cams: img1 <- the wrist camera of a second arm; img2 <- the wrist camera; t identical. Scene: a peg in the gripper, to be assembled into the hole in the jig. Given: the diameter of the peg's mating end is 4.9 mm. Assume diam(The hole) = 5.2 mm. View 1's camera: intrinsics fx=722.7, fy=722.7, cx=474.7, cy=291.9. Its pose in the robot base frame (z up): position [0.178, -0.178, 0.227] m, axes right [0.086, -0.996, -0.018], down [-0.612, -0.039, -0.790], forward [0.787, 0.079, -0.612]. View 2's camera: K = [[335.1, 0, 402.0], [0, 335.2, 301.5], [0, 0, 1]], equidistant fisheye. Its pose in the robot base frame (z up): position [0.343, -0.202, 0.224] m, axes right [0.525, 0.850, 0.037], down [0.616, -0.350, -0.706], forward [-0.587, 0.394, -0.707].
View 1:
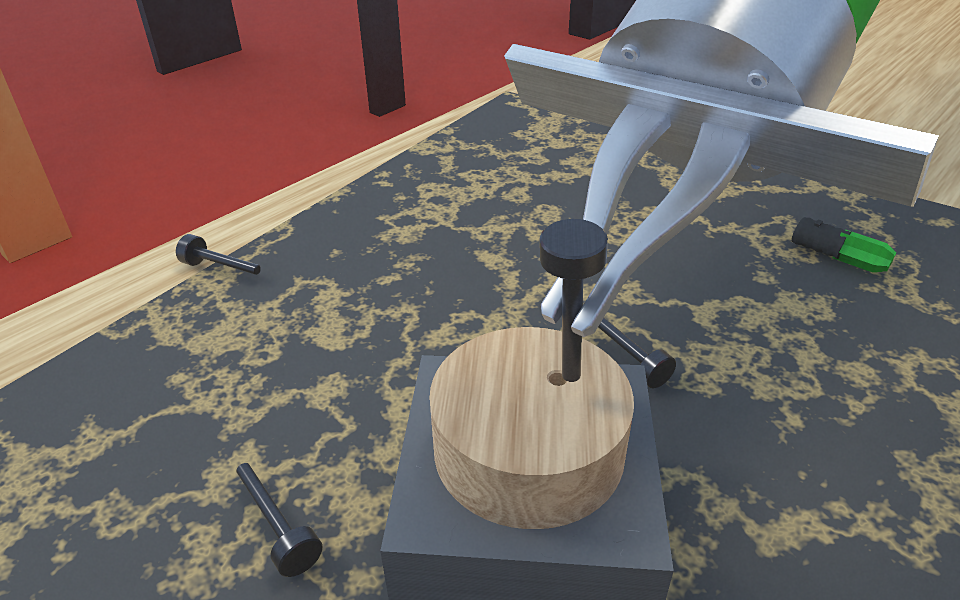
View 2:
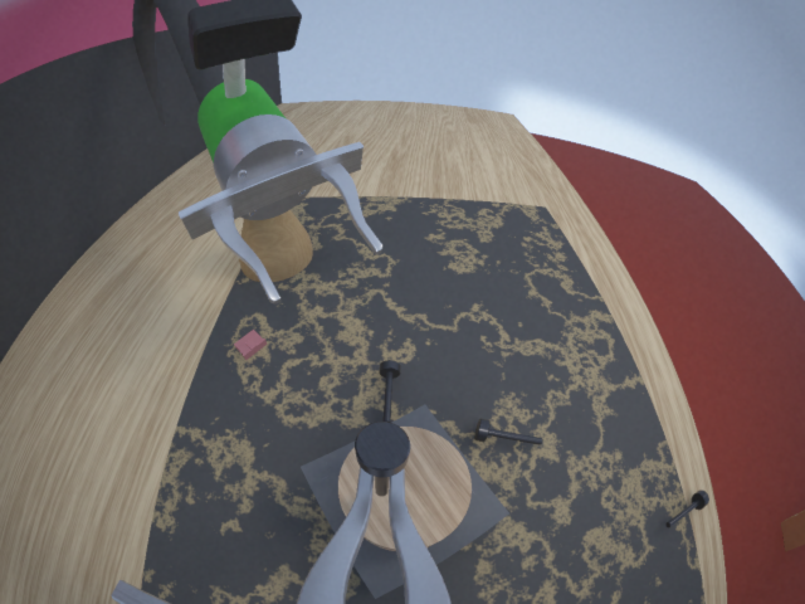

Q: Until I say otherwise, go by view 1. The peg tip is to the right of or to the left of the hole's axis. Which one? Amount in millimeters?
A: 3.5 mm right
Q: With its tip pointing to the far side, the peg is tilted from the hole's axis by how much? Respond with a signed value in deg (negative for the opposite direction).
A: 3
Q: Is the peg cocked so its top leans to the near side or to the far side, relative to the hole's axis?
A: Near side
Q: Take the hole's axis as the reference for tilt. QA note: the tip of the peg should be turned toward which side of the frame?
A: Left
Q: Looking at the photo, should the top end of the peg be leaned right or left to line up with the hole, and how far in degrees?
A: Right, 3°
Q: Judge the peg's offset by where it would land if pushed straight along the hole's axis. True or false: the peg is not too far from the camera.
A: True
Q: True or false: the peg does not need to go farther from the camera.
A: False
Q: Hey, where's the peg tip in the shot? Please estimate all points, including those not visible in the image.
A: [571, 376]
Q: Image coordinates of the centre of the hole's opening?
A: [558, 377]
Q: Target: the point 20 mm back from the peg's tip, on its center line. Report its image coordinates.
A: [572, 320]
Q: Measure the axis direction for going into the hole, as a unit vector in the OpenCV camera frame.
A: [0.02, 0.79, 0.61]
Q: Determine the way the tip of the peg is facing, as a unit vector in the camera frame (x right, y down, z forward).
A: [0.07, 0.76, 0.64]
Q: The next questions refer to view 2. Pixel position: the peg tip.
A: [381, 490]
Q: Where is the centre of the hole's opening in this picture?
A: [398, 506]
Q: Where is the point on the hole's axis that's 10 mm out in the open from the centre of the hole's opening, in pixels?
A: [398, 502]
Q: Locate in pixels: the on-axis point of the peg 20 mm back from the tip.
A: [381, 474]
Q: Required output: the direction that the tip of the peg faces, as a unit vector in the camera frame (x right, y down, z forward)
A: [-0.06, 0.75, 0.66]
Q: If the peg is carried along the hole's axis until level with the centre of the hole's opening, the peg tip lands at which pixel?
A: [382, 495]
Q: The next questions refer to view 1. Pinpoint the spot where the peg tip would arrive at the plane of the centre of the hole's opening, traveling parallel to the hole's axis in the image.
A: [569, 398]
